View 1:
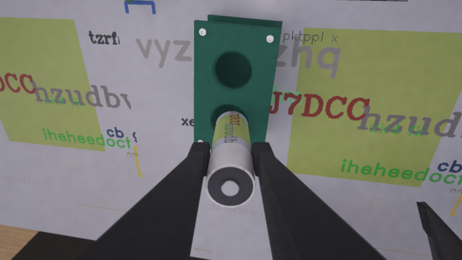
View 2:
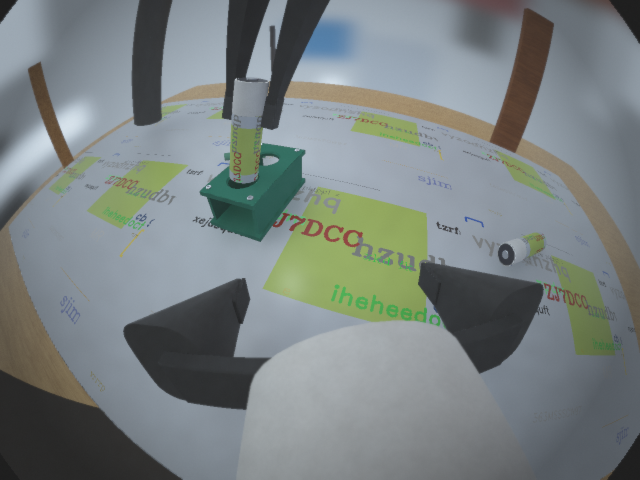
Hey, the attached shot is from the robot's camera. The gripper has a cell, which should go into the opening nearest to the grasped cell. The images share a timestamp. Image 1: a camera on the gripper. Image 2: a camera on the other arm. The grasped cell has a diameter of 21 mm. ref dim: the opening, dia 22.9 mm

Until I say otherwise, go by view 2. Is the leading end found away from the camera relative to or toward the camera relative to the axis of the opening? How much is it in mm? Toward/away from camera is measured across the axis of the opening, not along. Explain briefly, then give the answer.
View 2: leading end at (243, 176), opening at (242, 178)
View 1: leading end at (231, 126), opening at (229, 121)
Let g be the gap along the axis, d the offset away from view 2's camera, and s the offset to the right in view 2
s ≈ 1.3 mm
In view 2 it looks 1.8 mm out along the axis: 0.85 g + 0.53 d = 1.8
In view 1 it looks 2.8 mm across the axis (right is positive): -0.85 d + 0.53 s = 2.8
Solving: g = 3.7 mm, d = -2.5 mm
Answer: 2.5 mm toward
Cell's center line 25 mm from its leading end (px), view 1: (231, 142)
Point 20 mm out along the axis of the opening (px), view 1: (222, 136)
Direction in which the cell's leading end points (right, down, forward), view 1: [0.01, -0.37, 0.93]
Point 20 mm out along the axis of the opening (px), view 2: (238, 155)
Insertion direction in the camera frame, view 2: [-0.02, 0.67, 0.74]
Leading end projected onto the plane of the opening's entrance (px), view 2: (244, 180)
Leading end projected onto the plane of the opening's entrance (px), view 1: (232, 123)
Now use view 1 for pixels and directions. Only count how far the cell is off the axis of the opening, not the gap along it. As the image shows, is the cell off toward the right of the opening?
Yes
